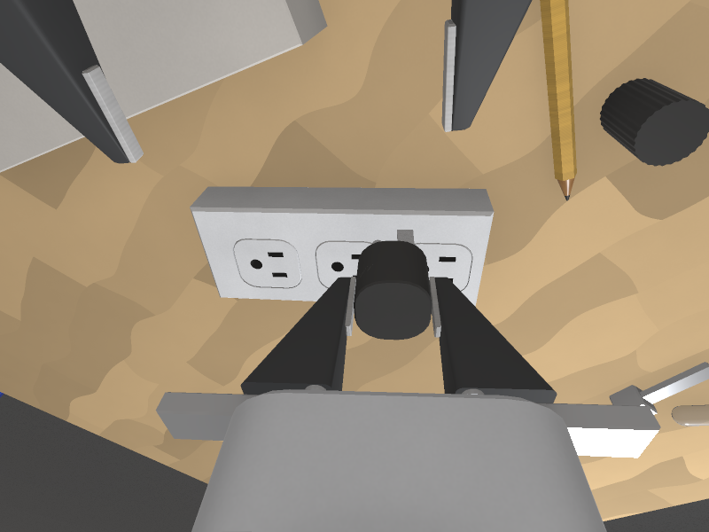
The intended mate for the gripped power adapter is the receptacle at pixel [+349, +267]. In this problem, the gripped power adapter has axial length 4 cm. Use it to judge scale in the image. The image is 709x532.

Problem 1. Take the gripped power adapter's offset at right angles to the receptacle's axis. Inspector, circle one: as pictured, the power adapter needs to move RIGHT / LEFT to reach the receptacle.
Left
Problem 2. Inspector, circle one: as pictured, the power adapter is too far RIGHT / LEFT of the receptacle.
Right
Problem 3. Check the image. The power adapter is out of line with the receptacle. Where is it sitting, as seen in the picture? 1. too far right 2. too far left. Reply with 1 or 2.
1
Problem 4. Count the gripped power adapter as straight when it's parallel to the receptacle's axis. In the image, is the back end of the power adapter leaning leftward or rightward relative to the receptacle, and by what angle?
Rightward, 2°
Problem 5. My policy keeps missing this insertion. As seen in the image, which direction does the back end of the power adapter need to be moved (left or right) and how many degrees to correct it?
Left, 2 degrees
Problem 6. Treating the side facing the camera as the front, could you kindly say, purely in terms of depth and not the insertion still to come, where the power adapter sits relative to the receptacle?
In front of it
